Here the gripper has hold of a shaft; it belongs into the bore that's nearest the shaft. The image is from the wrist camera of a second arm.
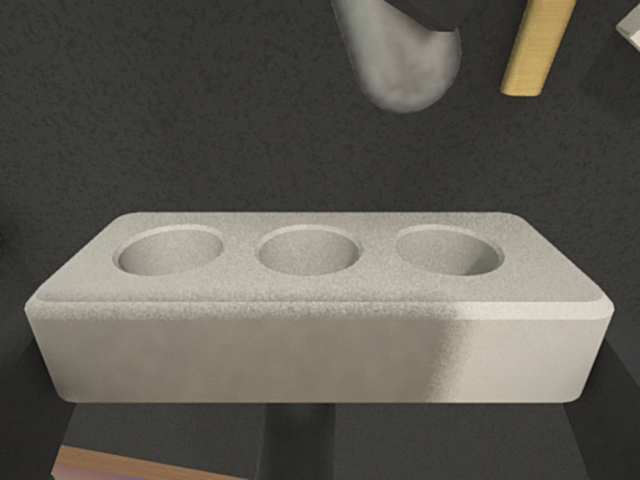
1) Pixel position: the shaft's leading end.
[419, 109]

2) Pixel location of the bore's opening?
[446, 247]

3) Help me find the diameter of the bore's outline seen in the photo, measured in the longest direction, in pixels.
105 px

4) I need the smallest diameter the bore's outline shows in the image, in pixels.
45 px

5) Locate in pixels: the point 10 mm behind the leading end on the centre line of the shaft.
[403, 51]

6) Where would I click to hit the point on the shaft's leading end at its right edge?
[429, 105]

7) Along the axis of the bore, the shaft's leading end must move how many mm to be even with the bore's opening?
26 mm

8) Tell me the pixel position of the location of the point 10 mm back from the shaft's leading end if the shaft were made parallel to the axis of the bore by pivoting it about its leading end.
[426, 46]

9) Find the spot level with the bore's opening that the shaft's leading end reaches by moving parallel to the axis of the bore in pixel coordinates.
[406, 238]

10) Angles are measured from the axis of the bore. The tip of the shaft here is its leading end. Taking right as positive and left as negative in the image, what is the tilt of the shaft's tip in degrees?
21°

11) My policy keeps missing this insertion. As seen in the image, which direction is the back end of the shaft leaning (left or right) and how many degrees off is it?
Left, 21 degrees

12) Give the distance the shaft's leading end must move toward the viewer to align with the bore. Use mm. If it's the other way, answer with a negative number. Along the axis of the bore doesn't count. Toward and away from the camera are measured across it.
1

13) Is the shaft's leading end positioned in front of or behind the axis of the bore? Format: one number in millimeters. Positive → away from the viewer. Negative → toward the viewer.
1
